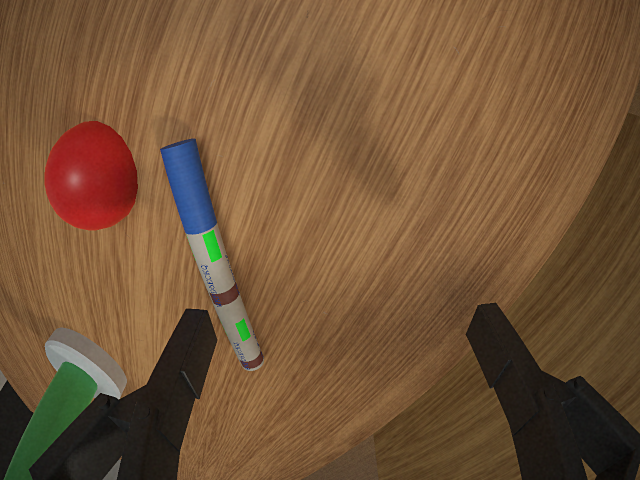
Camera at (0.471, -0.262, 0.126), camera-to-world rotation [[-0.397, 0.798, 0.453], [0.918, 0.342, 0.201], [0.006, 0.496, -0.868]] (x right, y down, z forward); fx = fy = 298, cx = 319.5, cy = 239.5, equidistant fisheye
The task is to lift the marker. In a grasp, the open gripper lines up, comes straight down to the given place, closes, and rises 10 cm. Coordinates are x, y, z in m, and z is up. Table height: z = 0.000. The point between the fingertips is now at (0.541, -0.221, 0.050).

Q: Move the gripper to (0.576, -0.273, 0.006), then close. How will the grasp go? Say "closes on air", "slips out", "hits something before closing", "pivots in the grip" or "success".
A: success

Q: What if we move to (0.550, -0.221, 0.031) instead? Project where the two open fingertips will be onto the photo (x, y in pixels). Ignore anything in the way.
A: (220, 307) and (444, 304)

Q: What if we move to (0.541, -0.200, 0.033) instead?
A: (267, 312) and (485, 303)

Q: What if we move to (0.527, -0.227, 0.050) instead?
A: (202, 293) and (482, 288)

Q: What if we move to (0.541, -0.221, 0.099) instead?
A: (175, 443) and (520, 425)
